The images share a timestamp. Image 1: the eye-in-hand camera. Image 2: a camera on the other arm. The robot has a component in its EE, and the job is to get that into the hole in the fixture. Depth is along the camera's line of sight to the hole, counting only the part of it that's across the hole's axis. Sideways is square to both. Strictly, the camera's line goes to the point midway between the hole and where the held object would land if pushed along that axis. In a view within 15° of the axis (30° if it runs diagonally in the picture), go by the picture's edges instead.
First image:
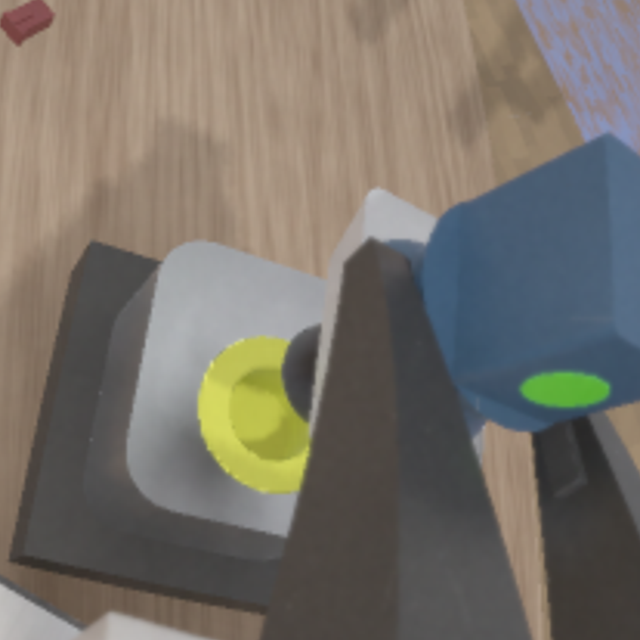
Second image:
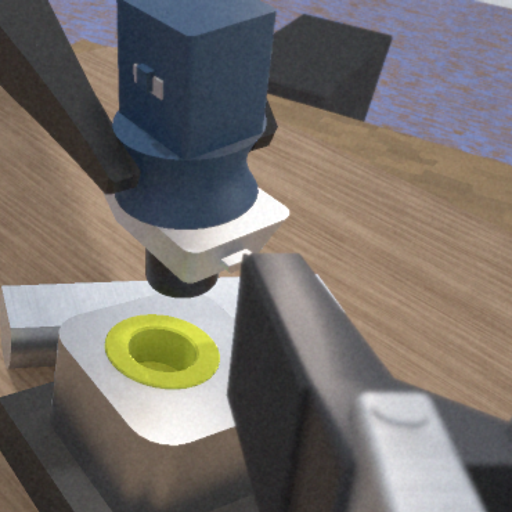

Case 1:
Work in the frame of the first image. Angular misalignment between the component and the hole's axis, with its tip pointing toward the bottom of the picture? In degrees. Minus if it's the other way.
-7
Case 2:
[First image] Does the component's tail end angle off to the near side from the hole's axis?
no
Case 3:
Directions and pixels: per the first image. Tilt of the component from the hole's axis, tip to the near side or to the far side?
near side
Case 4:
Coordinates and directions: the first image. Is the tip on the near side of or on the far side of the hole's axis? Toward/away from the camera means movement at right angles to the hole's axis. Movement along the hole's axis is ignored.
near side
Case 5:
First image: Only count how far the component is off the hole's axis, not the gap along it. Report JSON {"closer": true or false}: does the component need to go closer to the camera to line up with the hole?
{"closer": false}
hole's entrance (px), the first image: (275, 412)
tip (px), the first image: (323, 380)
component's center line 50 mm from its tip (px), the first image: (518, 309)
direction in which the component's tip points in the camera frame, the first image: [-0.51, 0.22, 0.83]
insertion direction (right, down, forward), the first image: [-0.37, 0.28, 0.88]
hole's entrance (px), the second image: (162, 348)
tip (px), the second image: (181, 276)
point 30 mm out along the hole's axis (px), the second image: (179, 265)
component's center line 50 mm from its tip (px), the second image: (188, 113)
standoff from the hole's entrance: 25.7 mm
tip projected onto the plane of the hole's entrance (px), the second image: (167, 346)
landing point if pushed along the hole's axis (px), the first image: (267, 412)
